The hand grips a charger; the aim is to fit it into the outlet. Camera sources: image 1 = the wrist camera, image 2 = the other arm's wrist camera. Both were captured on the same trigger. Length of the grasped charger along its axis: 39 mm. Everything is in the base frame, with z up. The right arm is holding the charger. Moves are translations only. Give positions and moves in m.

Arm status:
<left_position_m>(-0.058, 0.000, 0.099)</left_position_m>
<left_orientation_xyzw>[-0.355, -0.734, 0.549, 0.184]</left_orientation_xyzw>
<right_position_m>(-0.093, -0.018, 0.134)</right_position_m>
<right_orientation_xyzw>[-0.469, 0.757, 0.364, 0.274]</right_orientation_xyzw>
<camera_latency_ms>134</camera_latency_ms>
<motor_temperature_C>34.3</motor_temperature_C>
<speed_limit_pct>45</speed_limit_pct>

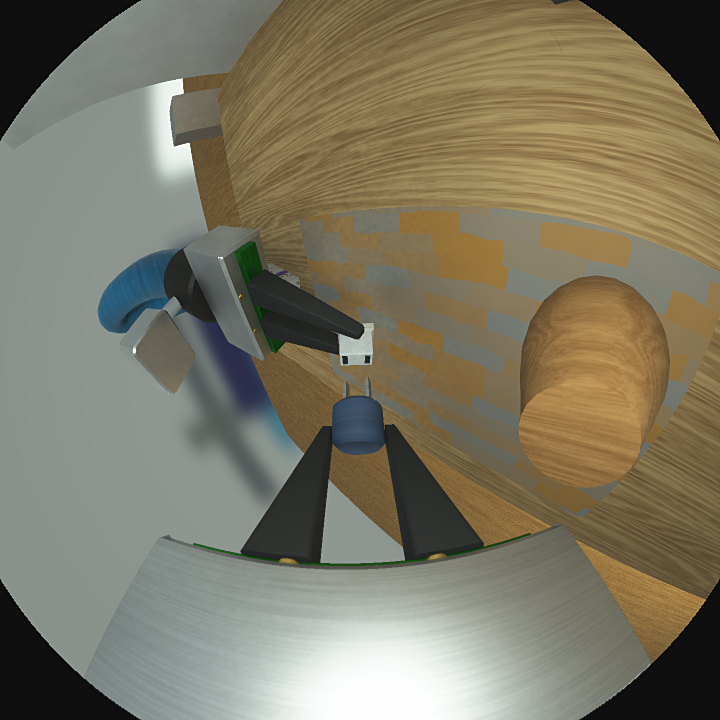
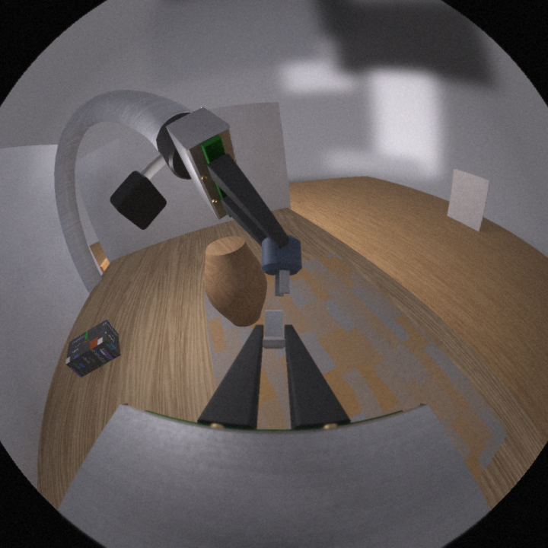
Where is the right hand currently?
(-0.093, -0.018, 0.134)

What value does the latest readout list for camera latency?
134 ms
